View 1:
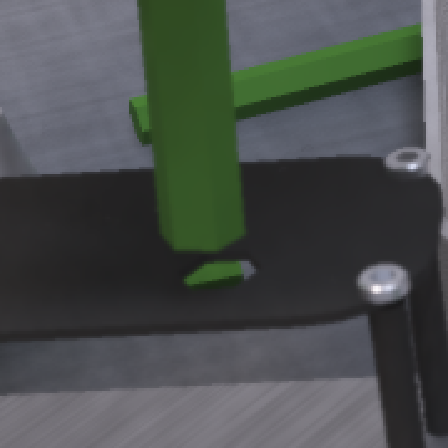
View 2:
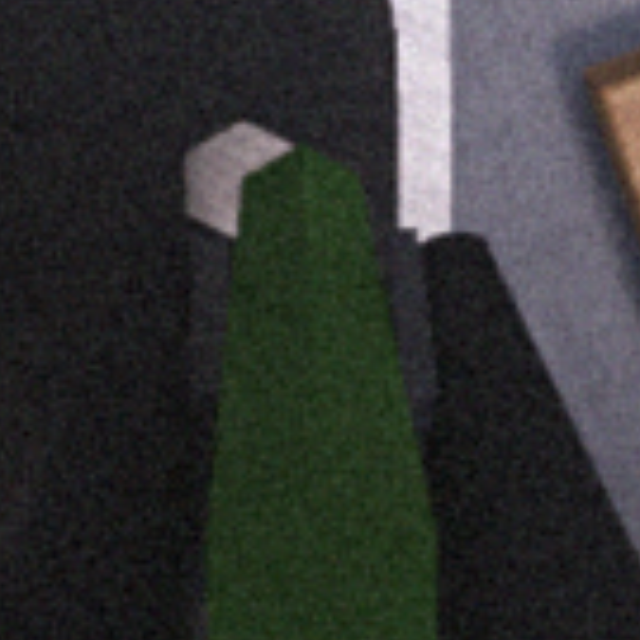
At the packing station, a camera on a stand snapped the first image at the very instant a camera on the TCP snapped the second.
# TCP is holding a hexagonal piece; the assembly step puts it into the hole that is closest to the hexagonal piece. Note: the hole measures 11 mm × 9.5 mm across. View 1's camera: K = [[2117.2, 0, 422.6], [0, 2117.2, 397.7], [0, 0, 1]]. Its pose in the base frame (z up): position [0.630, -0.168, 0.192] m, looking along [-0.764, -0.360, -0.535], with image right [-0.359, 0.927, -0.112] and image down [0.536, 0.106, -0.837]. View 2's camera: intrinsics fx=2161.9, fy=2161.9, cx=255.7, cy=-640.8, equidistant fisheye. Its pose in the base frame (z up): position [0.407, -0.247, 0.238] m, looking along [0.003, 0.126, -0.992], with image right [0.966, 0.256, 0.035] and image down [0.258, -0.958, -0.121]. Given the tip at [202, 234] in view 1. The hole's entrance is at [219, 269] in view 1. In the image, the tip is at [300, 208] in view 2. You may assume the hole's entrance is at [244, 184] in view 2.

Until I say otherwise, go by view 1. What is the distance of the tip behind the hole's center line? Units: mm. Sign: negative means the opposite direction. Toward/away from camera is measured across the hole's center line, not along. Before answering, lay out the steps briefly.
View 1: tip at [202, 234], hole at [219, 269]
View 2: tip at [300, 208], hole at [244, 184]
Let g be the gap along the axis, d the offset away from view 1's camera, and s the offset to the right in view 1
s ≈ -1.2 mm
In view 1 it looks 4.7 mm out along the axis: 0.88 g + 0.47 d = 4.7
In view 2 it looks 4.2 mm across the axis (right is positive): -0.99 d - 0.17 s = 4.2
Solving: g = 7.5 mm, d = -4.0 mm
Answer: -4.0
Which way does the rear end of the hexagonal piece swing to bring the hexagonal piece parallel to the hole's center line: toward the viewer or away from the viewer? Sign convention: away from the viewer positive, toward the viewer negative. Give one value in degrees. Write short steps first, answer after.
If it were straight, the hexagonal piece would be seen about 63° from end-on
It's seen about 64° from end-on
Its rear end leans 64 - 63 = 1° away from the viewer, so its tip points toward the viewer
Answer: -1
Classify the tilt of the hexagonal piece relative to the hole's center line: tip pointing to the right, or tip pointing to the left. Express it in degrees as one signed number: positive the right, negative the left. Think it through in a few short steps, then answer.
Tip at [202, 234]
20 mm back along its center line: [188, 83]
If it were straight, that would be at [174, 86]
The difference has a component of 14.6 px to the right
At about 8.42 px/mm, that's 14.6 / 8.42 = 1.7 mm
Its rear end leans asin(1.7 / 20) = 5° that way, so its tip points to the left
Answer: -5
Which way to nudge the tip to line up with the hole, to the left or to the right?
Right
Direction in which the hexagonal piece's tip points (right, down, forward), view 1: [0.03, 0.86, 0.51]
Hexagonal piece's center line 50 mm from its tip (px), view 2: [309, 375]
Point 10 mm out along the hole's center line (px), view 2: [248, 217]
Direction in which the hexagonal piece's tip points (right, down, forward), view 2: [0.01, 0.20, 0.98]
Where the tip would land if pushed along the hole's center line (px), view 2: [295, 184]
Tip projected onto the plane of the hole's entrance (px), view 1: [212, 286]
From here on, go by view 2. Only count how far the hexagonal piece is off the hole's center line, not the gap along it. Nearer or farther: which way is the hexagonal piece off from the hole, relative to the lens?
Farther
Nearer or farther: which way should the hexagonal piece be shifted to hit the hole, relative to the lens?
Nearer
